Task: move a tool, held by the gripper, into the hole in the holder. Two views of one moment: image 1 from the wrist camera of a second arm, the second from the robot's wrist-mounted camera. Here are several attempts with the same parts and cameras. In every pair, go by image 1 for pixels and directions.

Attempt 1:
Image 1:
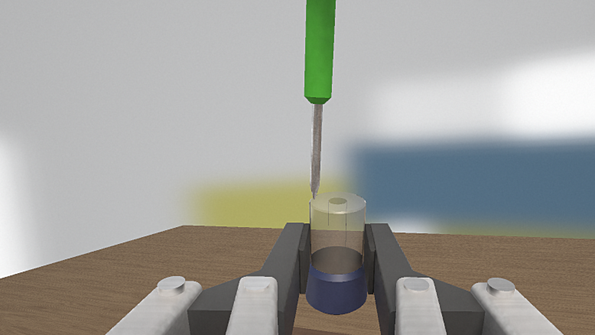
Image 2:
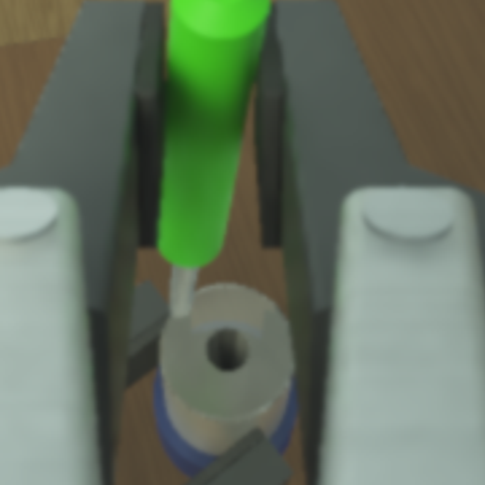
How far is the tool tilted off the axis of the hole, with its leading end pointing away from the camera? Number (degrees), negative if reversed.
-2

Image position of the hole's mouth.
(337, 200)

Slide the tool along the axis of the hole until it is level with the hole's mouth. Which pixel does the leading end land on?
(314, 203)

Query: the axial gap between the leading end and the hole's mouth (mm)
1 mm

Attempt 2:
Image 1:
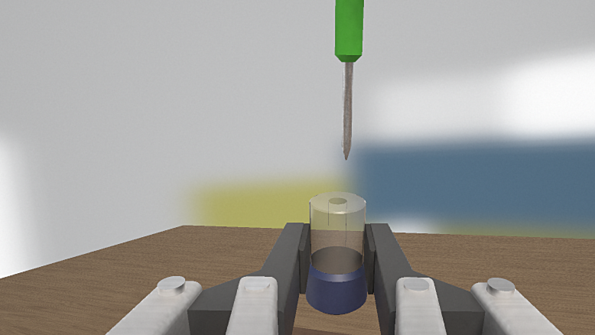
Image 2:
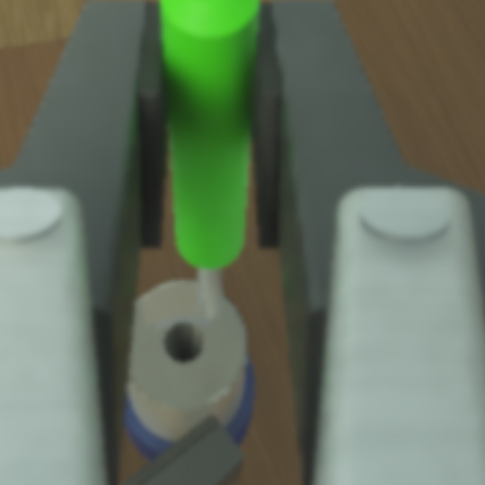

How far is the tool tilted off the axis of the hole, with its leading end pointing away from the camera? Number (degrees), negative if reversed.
0

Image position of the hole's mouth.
(337, 200)

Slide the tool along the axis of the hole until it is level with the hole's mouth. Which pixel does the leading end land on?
(345, 197)

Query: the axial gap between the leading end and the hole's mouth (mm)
11 mm

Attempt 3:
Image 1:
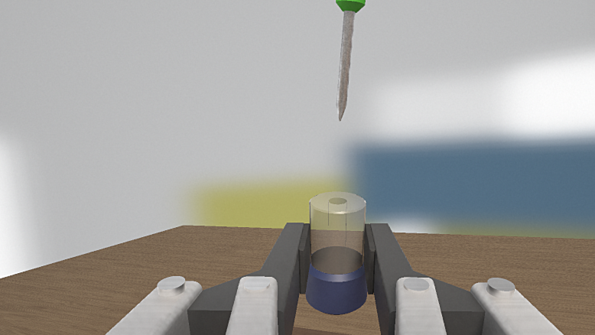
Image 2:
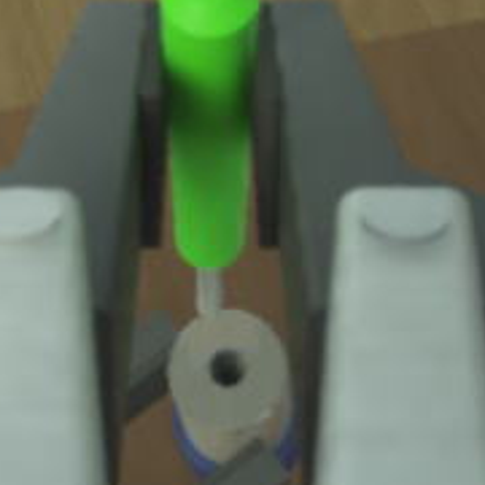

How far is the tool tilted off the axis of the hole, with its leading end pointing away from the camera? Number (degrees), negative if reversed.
-2

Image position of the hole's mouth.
(337, 200)

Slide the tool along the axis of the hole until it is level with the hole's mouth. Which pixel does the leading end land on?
(338, 202)

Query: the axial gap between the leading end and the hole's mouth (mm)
22 mm

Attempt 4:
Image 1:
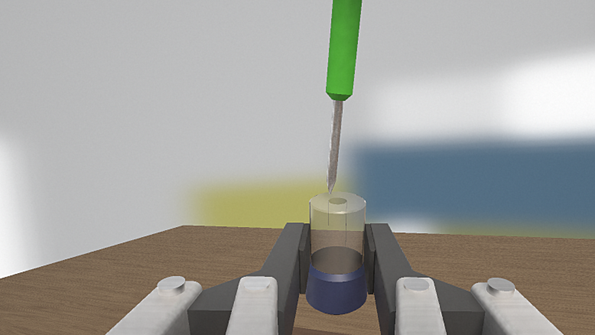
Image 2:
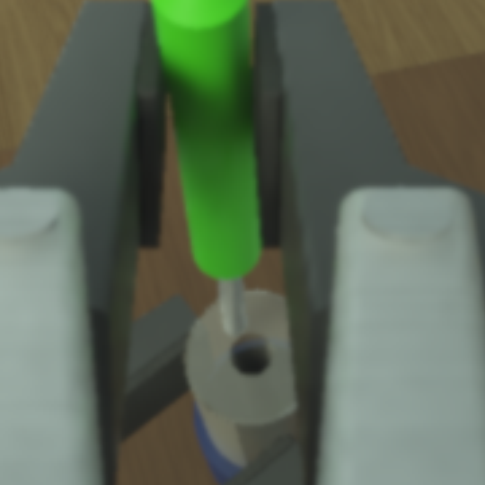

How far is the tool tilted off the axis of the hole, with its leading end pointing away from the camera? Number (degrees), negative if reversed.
-2

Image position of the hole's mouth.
(337, 200)

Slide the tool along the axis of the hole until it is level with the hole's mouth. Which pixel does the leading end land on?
(329, 201)

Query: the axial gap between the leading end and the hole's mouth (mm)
2 mm

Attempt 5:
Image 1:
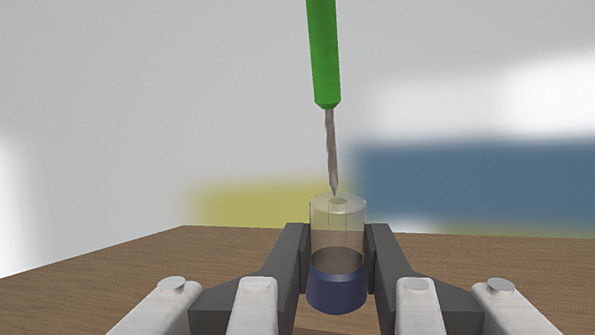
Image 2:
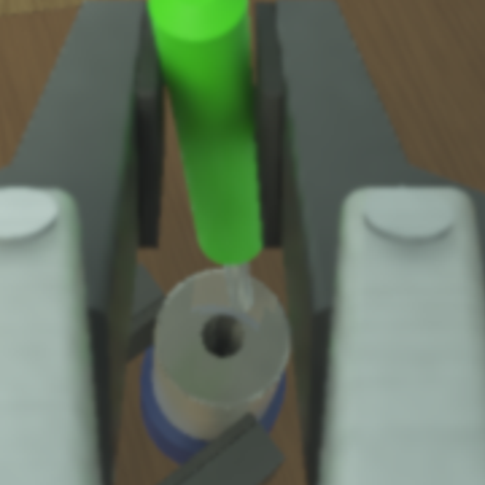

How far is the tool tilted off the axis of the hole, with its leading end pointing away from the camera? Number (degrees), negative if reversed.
5

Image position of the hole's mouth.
(337, 200)

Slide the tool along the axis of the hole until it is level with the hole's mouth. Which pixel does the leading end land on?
(334, 196)

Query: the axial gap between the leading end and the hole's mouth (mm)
0 mm
